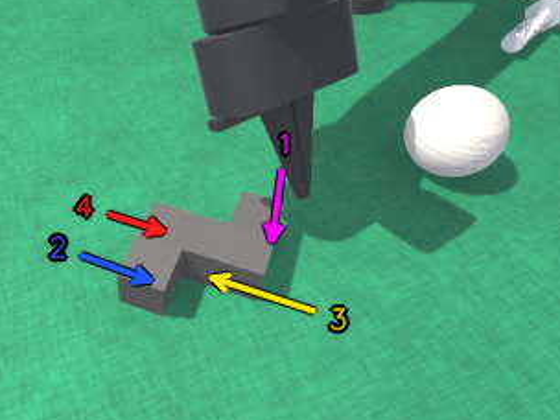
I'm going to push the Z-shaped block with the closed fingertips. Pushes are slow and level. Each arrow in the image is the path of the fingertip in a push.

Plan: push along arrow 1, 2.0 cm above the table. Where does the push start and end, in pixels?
From (281, 170) to (271, 240)

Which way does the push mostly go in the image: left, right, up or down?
down

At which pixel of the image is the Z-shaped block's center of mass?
(204, 250)

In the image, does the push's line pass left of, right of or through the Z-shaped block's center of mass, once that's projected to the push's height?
Right of it

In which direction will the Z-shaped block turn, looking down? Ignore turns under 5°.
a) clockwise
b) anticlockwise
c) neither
a
